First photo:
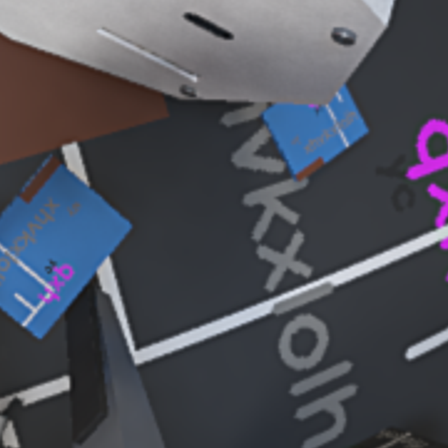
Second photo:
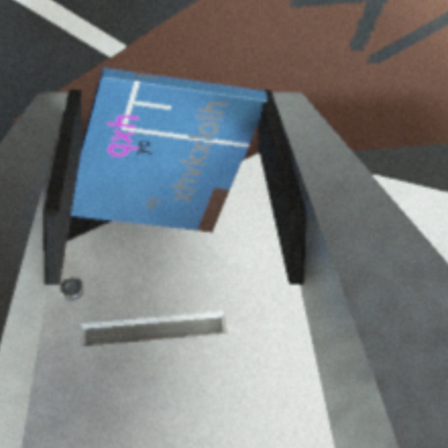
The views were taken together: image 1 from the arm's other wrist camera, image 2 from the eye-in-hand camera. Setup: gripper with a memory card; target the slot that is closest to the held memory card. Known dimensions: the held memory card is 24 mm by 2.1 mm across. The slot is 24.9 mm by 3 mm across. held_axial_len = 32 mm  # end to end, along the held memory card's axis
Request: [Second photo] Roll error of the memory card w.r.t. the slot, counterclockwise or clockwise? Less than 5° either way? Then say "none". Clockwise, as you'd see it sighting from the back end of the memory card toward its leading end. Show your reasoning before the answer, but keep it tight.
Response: Across its leading end, its midline runs from (65, 210) to (212, 228)
Matched to the slot, that would run from (65, 213) to (211, 224)
So it's rolled about 3° clockwise
So: none
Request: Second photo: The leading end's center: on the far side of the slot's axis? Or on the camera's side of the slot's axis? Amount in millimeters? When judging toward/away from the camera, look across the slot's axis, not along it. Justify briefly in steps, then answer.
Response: The second photo: leading end at (139, 219), slot at (153, 328)
The first photo: leading end at (92, 190), slot at (151, 54)
Let g be the gap along the axis, d the offset away from the second photo's camera, and s the offset to the right in the second photo
s ≈ 0.4 mm
In the second photo it looks 17.0 mm out along the axis: 0.43 g + 0.9 d = 17.0
In the first photo it looks 31.7 mm out along the axis: 0.95 g + 0.32 d - 0.07 s = 31.7
Solving: g = 32.2 mm, d = 3.5 mm
So: 3.5 mm to the far side
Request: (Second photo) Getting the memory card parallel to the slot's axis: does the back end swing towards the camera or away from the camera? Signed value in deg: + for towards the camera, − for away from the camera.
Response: 4
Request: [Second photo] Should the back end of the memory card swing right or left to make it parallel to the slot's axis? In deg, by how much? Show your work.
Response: Leading end at (139, 219)
30 mm back along its center line: (182, 93)
If it were straight, that would be at (123, 109)
The difference has a component of 60.6 px right
At about 7.05 px/mm, that's 60.6 / 7.05 = 8.6 mm
Its back end leans asin(8.6 / 30) = 17° that way, so its leading end points left
So: 17° left
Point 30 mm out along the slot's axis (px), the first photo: (102, 179)
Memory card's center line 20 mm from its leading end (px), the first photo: (33, 262)
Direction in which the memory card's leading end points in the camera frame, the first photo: [0.63, -0.77, 0.10]
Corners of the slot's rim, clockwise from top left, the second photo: (83, 327), (221, 315), (223, 330), (84, 342)
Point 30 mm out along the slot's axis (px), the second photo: (140, 245)
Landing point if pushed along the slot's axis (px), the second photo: (152, 311)
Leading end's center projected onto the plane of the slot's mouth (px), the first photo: (144, 57)
